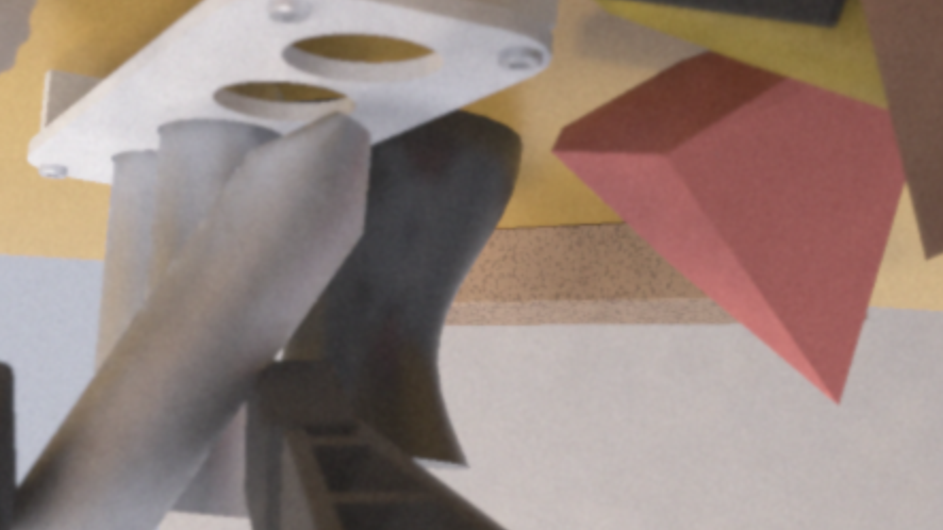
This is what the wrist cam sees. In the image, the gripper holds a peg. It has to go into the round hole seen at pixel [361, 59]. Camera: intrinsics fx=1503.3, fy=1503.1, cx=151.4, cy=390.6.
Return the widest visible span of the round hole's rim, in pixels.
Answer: 162 px

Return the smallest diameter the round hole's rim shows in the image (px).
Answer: 49 px

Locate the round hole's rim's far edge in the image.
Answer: [359, 82]

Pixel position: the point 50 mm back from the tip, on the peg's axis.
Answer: [123, 455]

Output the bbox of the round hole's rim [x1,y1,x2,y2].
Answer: [280, 32, 442, 83]

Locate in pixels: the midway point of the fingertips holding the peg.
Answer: [130, 432]

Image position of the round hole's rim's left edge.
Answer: [280, 54]

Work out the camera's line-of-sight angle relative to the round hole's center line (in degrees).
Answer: 73 deg

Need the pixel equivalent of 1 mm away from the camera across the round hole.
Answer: 2.7

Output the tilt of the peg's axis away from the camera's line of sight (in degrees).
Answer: 80 deg

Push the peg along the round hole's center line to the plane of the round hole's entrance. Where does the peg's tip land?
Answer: [355, 95]

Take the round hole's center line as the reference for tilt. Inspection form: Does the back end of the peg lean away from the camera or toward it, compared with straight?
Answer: The back end leans 3° away from the camera.

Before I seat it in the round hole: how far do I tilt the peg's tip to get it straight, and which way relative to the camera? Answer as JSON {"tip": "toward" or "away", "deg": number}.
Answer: {"tip": "away", "deg": 3}

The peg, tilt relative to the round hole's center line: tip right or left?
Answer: Right

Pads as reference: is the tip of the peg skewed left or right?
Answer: Right

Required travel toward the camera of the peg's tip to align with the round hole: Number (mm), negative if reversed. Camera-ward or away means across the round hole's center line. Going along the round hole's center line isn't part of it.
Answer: 14.6

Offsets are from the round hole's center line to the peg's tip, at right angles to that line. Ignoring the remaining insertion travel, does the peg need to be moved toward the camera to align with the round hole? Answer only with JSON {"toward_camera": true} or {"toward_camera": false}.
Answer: {"toward_camera": true}
